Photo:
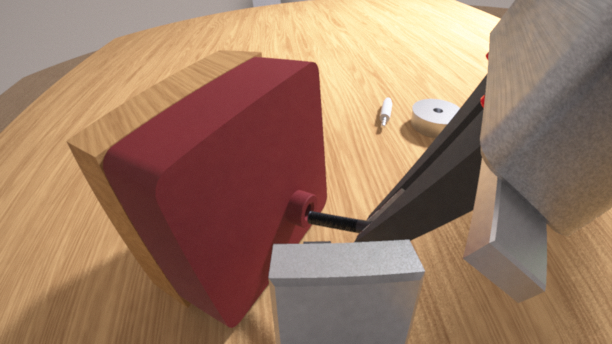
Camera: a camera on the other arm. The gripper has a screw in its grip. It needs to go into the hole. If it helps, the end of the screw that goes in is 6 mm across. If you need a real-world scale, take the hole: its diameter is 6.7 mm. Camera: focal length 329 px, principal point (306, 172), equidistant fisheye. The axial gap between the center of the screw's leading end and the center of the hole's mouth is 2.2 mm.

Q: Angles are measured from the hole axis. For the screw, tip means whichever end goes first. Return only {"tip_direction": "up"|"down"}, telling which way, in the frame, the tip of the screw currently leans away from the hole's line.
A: {"tip_direction": "down"}

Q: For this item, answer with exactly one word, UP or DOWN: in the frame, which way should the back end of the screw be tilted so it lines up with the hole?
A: DOWN

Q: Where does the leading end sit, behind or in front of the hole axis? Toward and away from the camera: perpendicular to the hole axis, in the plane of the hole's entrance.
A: in front

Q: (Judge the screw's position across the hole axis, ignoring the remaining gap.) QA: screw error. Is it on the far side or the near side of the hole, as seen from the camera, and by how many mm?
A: Near side, 2 mm
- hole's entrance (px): (309, 211)
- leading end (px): (310, 217)
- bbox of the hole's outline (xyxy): [305, 204, 313, 218]
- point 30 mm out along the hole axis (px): (372, 232)
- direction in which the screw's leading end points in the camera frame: [-0.85, -0.09, 0.52]
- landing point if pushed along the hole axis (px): (306, 216)
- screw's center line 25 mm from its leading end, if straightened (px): (363, 235)
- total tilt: 11°
